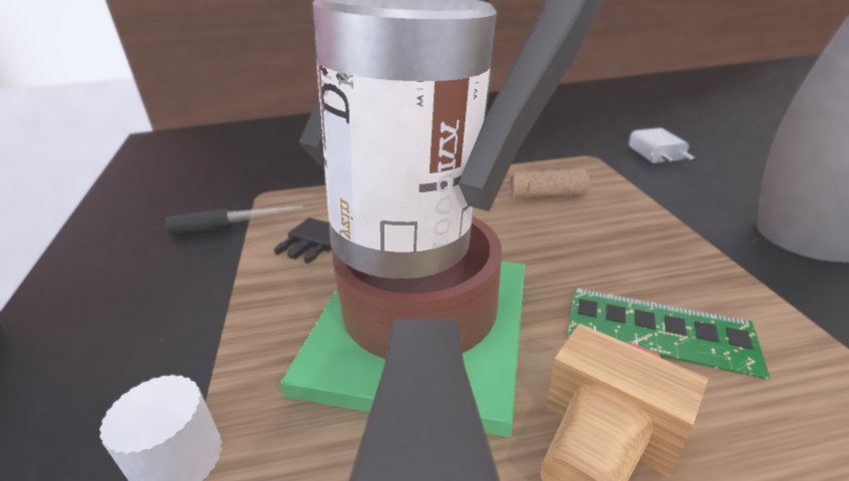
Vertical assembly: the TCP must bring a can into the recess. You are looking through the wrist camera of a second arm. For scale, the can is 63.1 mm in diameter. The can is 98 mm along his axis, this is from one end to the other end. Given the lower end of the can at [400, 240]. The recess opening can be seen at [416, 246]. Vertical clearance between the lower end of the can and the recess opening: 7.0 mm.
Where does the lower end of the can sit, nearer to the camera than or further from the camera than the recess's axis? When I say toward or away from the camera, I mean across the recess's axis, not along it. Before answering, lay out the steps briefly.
Leading end at [400, 240], recess at [416, 246]
Gap along the axis ≈ 7.0 mm
Pushed straight in, it lands at [401, 252]
Its miss has a component of 5.1 px nearer to the camera
Scale that way ≈ 1.19 px/mm
Offset = 5.1 / 1.19 = 4.3 mm
Final answer: Nearer

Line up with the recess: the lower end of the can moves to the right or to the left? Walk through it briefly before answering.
Leading end at [400, 240], recess at [416, 246]
Gap along the axis ≈ 7.0 mm
Pushed straight in, it lands at [401, 252]
Its miss has a component of 16.1 px to the left
Scale that way ≈ 2.12 px/mm
Offset = 16.1 / 2.12 = 7.6 mm
Final answer: Right

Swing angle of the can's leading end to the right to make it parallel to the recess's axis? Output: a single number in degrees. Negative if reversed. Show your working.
Leading end at [400, 240]
50 mm back along its center line: [402, 135]
If it were straight, that would be at [392, 135]
The difference has a component of 9.9 px to the right
At about 2.49 px/mm, that's 9.9 / 2.49 = 4.0 mm
Its back end leans asin(4.0 / 50) = 5° that way, so its leading end points to the left
Final answer: 5
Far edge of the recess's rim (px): [413, 211]
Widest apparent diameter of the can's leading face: 129 px
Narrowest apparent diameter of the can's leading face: 69 px
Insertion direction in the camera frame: [0.03, 0.84, 0.55]
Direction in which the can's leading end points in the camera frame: [-0.05, 0.84, 0.54]
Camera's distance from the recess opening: 21.9 cm
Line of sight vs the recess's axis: 56°
